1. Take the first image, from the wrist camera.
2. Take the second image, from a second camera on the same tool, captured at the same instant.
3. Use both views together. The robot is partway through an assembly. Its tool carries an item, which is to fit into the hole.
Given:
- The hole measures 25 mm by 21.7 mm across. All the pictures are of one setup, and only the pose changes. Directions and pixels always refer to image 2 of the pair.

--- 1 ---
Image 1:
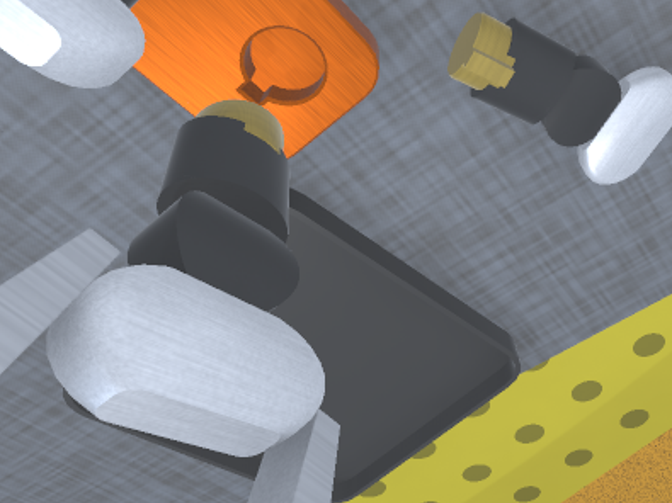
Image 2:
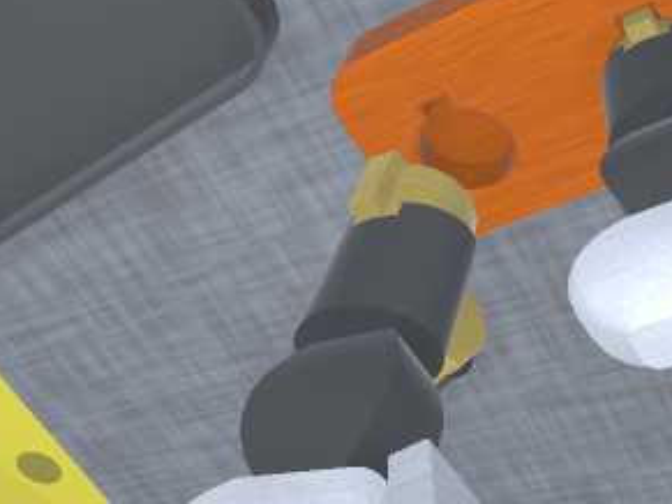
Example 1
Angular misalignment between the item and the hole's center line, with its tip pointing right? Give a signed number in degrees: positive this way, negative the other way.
8
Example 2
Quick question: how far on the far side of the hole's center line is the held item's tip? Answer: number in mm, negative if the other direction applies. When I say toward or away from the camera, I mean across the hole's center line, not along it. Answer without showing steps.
-7.5
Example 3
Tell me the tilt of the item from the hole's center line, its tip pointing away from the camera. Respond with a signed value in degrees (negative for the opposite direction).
-6
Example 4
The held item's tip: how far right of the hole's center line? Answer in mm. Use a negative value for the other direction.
-6.5
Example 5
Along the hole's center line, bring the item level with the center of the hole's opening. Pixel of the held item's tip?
(441, 118)
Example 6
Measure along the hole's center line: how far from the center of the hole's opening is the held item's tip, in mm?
27.5 mm

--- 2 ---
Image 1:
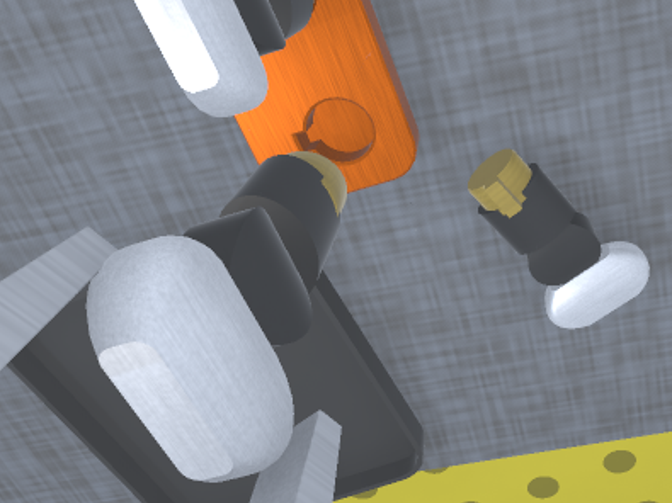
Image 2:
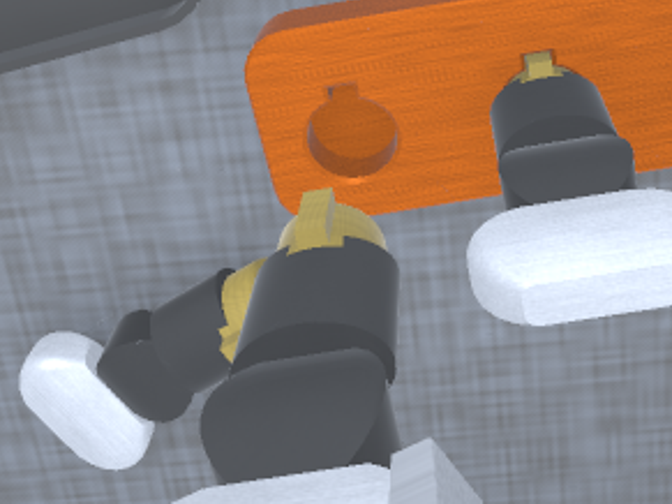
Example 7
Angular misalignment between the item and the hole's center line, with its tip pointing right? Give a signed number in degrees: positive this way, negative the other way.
0
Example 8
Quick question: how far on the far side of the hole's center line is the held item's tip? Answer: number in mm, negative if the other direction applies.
0.2
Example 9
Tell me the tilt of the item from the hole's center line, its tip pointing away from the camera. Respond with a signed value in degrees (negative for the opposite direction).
0
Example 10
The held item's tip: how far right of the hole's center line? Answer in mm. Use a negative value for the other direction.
-0.4
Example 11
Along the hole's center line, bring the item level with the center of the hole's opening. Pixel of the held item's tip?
(350, 140)
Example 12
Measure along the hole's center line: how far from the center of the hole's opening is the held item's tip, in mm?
39.6 mm

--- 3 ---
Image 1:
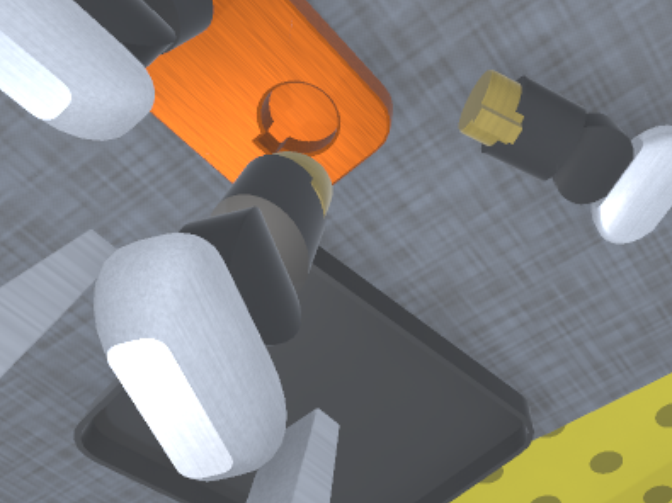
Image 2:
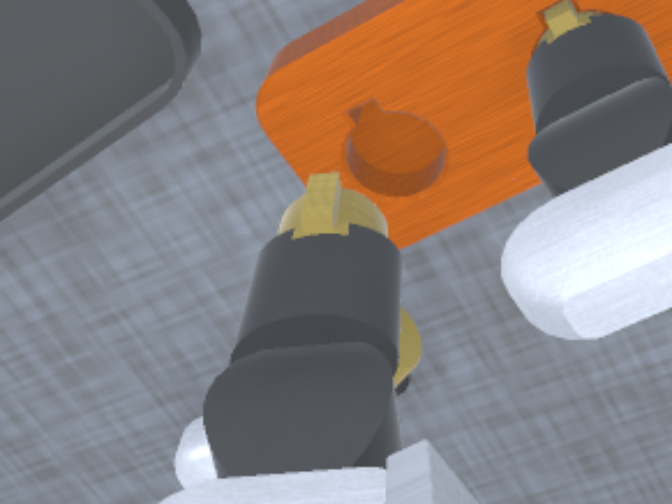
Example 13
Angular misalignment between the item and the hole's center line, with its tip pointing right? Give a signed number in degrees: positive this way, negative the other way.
-2
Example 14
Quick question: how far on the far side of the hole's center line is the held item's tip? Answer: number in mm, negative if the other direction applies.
2.4
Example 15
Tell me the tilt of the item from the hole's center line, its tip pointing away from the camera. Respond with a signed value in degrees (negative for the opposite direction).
0
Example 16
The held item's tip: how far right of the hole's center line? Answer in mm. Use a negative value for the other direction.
-9.7
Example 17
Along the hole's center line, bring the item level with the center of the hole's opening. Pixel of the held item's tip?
(349, 160)
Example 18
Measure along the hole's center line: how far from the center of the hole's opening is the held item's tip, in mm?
22.8 mm

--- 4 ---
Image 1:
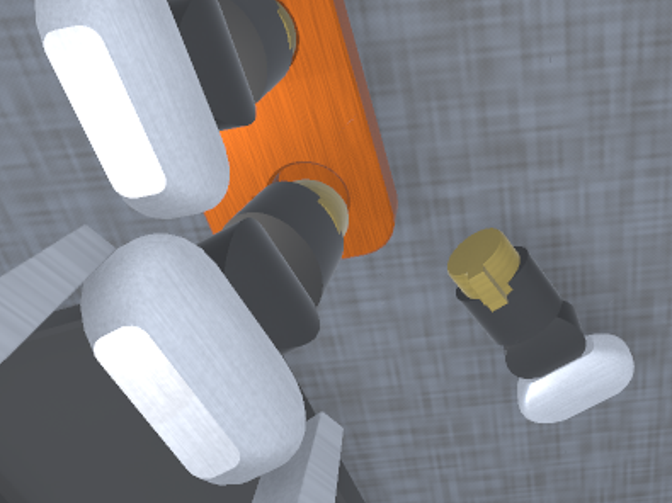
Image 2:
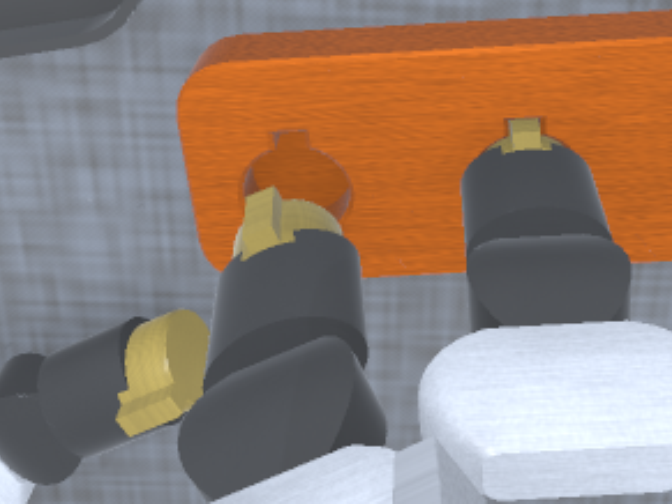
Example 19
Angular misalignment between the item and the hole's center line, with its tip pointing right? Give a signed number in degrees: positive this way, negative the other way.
-8
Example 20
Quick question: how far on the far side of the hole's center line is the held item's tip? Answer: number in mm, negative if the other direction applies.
3.0
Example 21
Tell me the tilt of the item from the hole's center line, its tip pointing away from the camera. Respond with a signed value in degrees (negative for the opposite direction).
2
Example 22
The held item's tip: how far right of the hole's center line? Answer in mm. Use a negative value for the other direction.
1.0
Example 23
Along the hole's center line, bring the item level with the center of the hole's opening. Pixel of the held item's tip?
(297, 208)
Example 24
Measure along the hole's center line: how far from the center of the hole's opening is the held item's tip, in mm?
10.6 mm

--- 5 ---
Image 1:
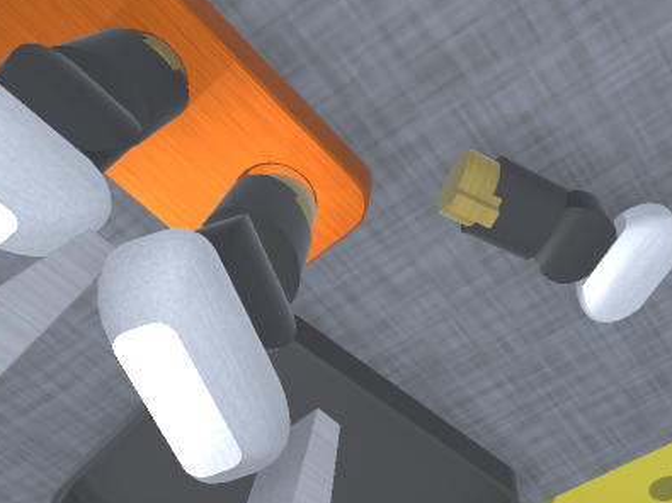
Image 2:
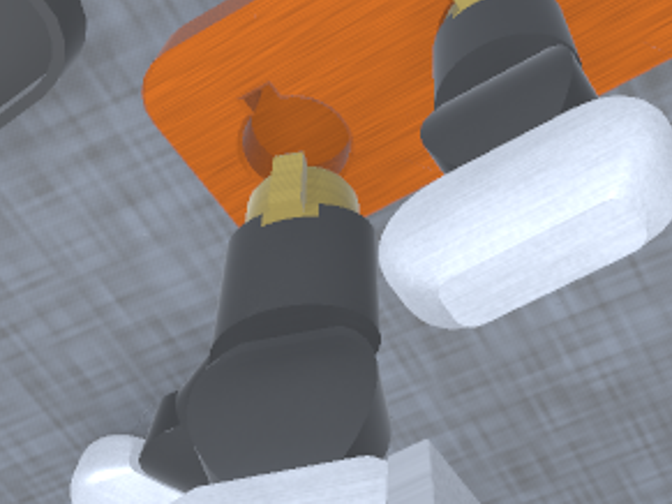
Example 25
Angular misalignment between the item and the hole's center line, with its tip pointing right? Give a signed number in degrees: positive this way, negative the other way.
-7
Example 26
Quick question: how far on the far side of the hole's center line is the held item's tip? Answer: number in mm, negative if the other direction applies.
3.8
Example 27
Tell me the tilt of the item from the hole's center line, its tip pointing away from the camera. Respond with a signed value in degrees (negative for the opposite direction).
-6
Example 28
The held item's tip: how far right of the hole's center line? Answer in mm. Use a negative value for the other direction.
4.3
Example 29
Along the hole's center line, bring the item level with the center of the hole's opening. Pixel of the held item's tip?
(312, 167)
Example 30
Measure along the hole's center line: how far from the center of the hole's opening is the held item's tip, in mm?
12.8 mm
